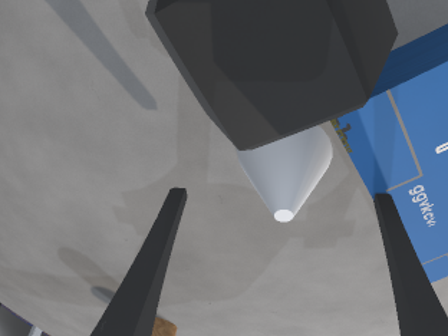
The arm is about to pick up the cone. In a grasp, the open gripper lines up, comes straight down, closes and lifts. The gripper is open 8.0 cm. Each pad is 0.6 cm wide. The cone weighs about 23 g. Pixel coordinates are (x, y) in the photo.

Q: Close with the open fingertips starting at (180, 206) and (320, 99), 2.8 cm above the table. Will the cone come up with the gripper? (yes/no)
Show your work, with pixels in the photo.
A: Way in: clear.
Between the pads: nothing. They close 1.3 cm to the side of it.
Answer: no
